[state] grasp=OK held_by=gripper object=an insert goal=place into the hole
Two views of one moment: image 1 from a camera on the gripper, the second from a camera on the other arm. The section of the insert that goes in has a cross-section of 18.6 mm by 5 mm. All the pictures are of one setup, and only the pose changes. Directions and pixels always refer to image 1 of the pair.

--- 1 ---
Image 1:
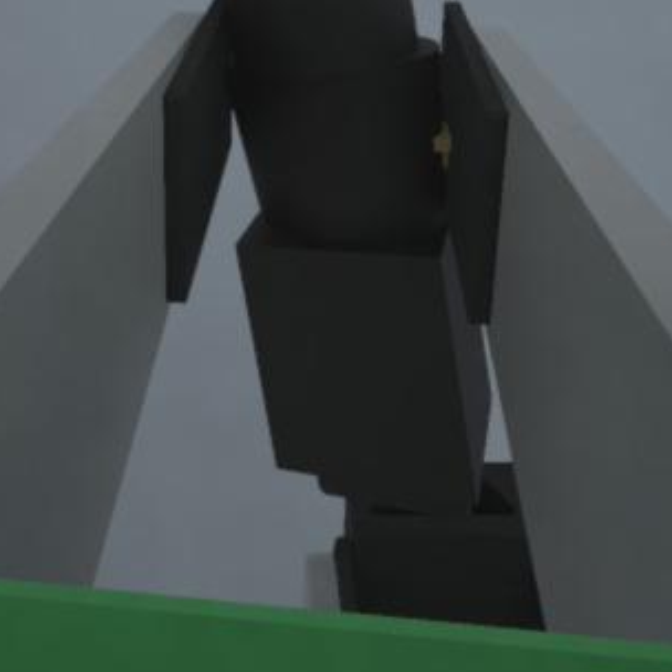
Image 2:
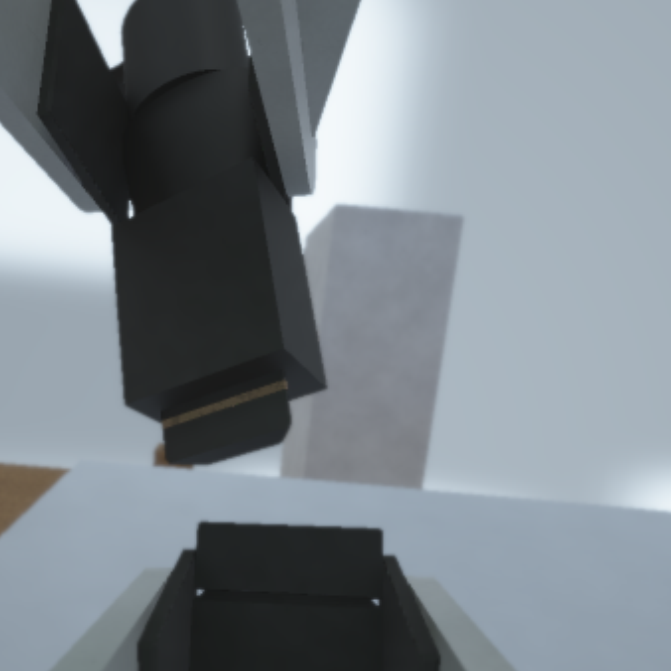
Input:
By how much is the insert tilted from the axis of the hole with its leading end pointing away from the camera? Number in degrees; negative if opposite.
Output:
-3
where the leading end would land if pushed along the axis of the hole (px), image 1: (392, 549)
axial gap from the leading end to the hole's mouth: 9.1 mm

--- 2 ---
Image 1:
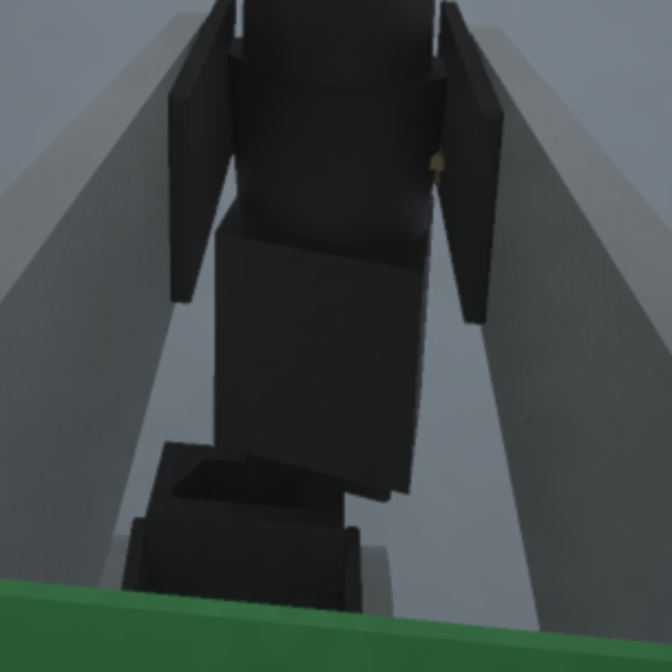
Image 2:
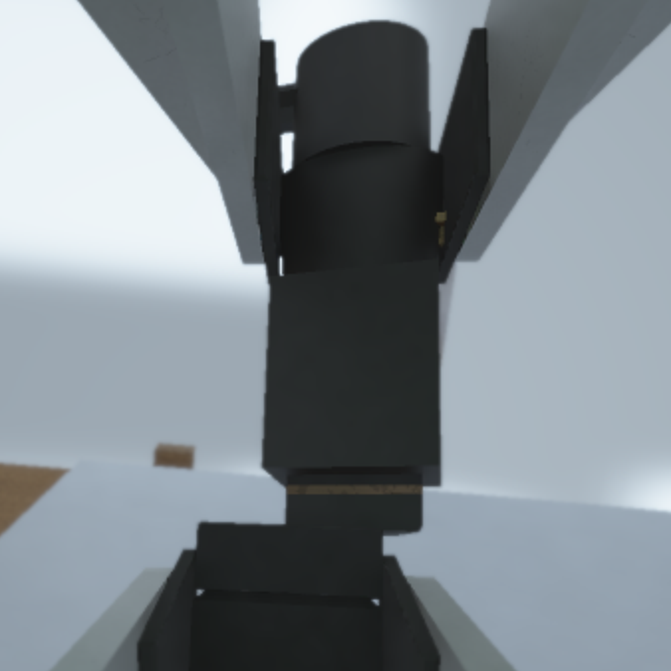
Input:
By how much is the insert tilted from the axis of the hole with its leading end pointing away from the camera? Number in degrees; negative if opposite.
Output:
0
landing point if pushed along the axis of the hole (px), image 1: (320, 469)
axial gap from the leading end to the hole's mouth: 0.1 mm

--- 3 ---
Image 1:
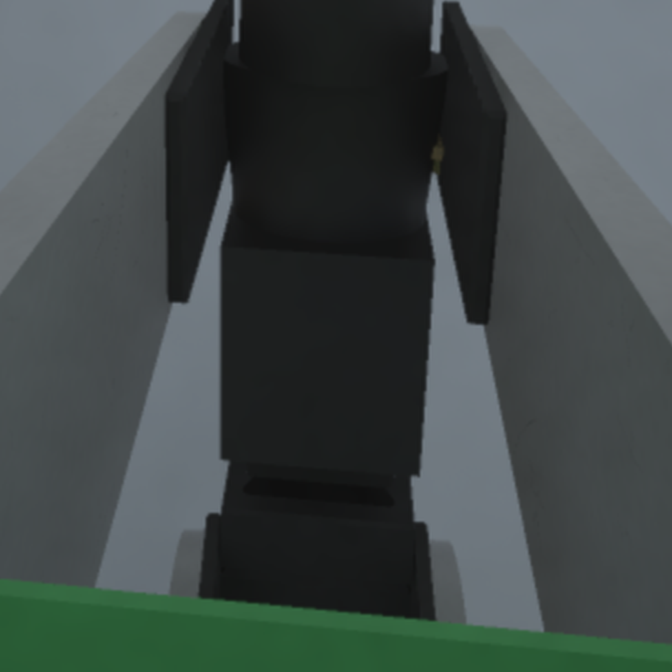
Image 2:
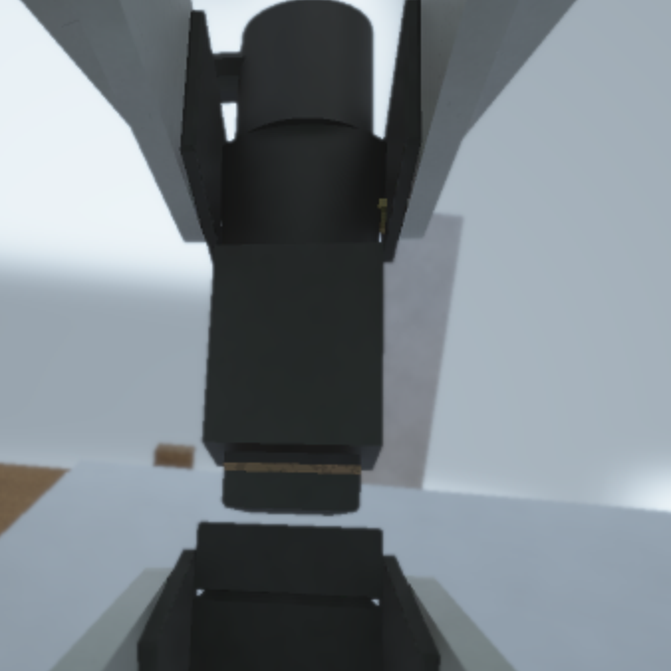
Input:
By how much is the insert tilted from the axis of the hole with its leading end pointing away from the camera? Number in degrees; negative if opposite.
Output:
0
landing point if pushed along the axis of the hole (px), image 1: (318, 479)
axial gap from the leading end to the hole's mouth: 2.4 mm

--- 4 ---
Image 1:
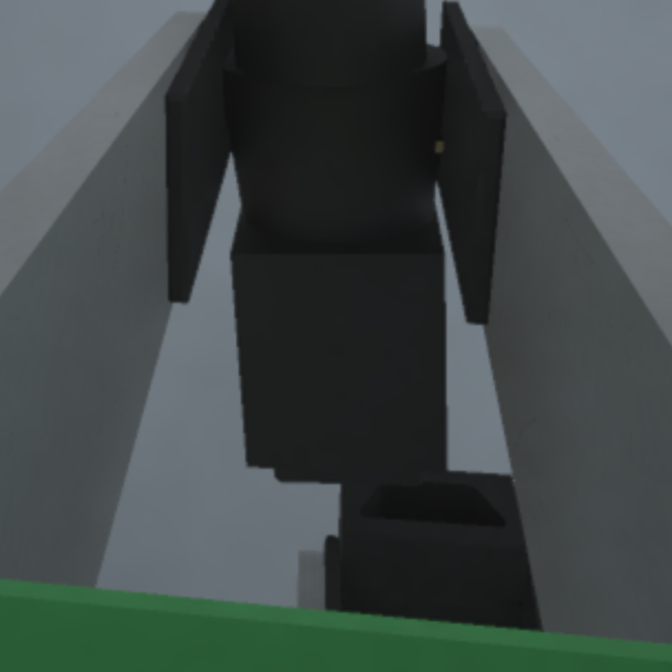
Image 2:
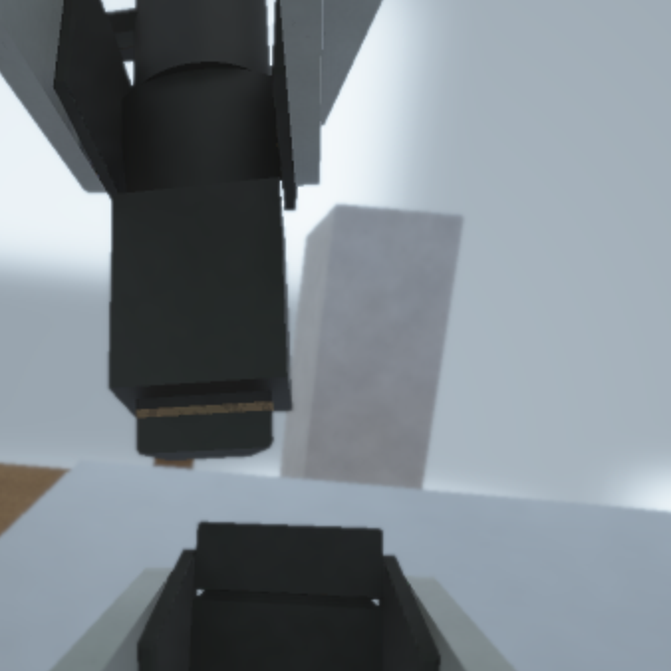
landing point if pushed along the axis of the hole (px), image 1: (345, 524)
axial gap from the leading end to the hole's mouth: 9.2 mm

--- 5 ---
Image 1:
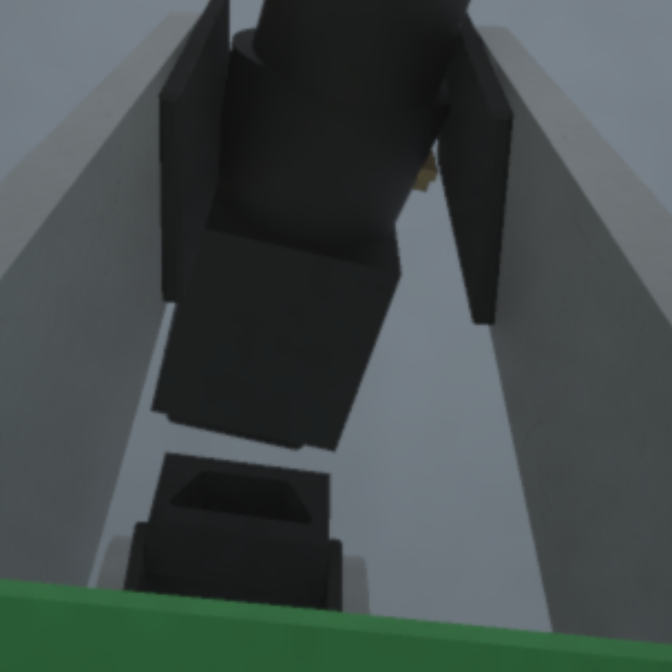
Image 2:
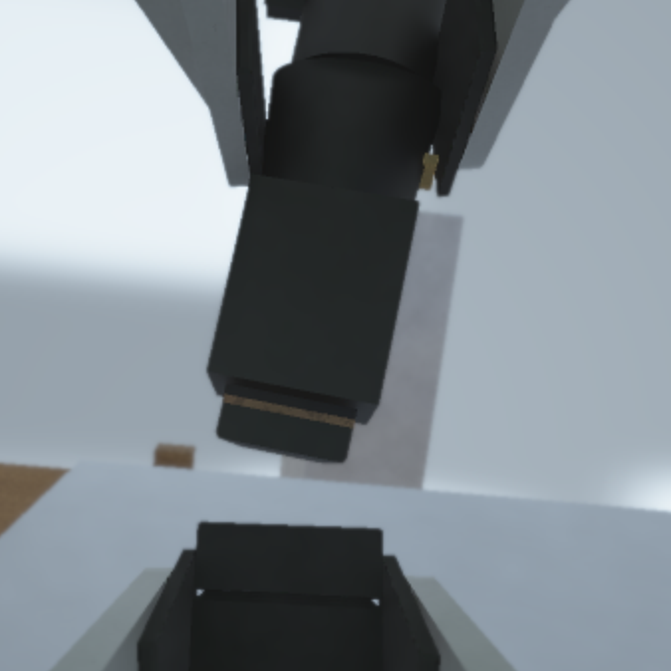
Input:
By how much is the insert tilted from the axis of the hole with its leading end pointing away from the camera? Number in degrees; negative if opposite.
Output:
+6
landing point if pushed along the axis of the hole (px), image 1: (230, 485)
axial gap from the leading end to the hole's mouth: 11.0 mm
